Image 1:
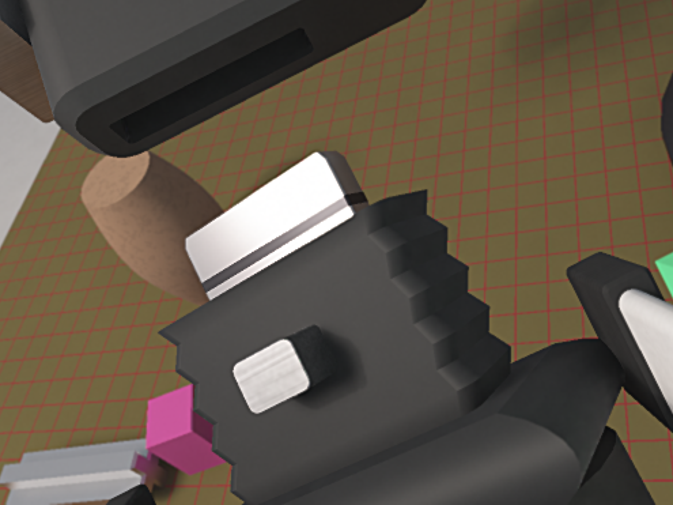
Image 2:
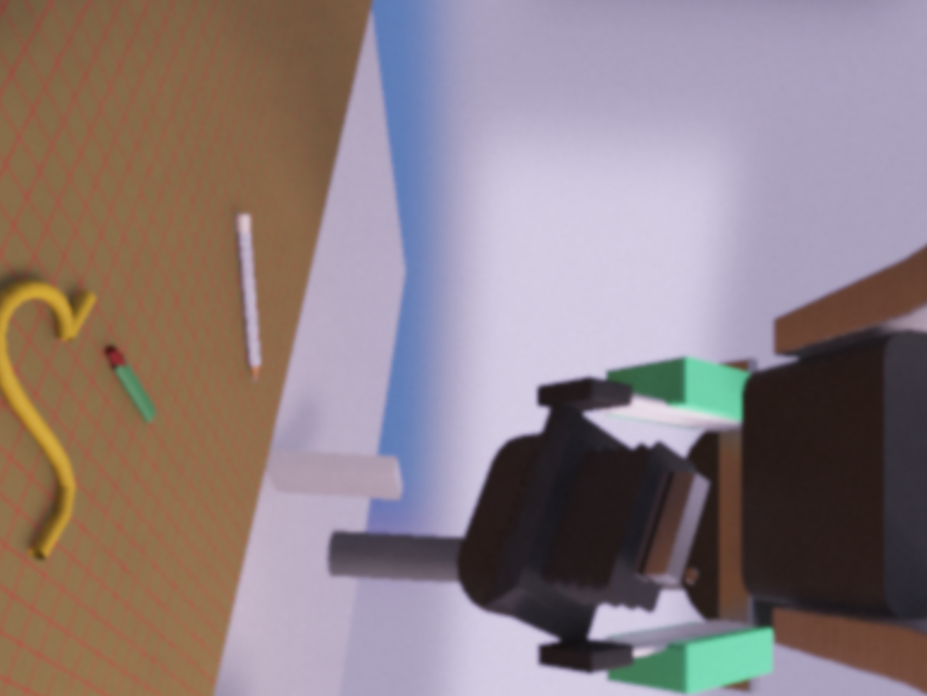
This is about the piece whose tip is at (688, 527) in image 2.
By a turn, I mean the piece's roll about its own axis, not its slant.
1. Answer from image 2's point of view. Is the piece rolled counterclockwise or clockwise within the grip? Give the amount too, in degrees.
clockwise, 23.5 deg

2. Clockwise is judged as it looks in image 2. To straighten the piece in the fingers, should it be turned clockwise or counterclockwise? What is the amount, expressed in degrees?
counterclockwise, 23.5 deg

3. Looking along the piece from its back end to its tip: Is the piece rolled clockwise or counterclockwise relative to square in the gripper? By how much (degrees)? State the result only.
counterclockwise, 23.5 deg

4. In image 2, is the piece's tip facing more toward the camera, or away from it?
toward
